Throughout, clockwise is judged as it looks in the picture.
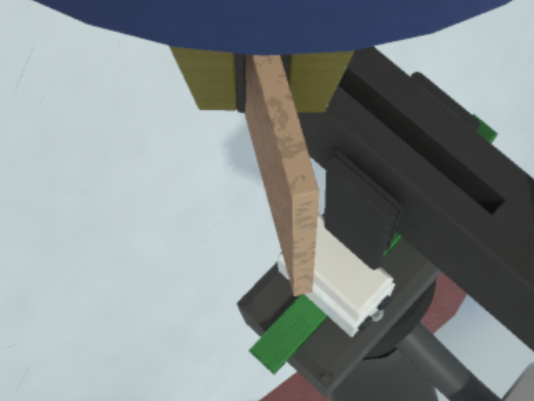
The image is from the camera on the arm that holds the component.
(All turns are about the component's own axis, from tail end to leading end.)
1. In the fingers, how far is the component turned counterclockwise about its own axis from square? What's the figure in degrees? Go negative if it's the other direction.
14
